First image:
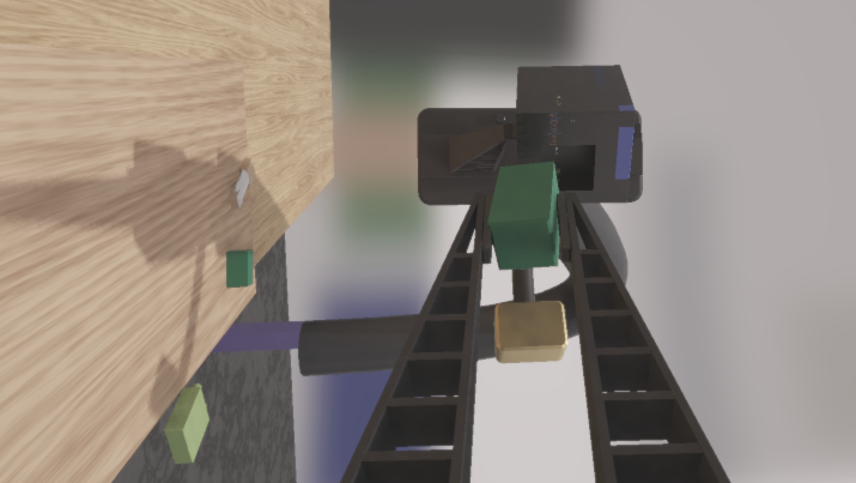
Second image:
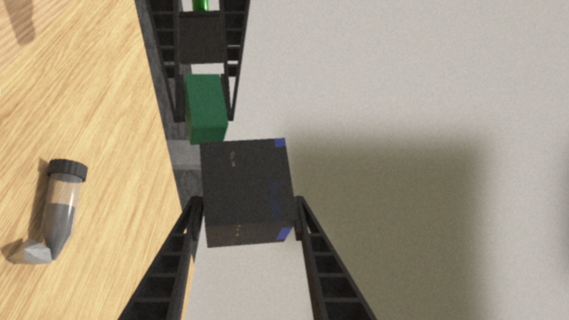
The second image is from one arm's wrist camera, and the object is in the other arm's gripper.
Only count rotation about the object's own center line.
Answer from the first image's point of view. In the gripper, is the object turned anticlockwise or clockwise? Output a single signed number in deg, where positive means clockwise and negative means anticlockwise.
-8
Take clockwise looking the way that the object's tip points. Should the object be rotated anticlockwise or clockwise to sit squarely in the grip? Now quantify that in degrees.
8 degrees clockwise
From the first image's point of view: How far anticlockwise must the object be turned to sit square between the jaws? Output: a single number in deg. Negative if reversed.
-8
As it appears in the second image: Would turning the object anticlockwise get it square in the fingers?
Yes
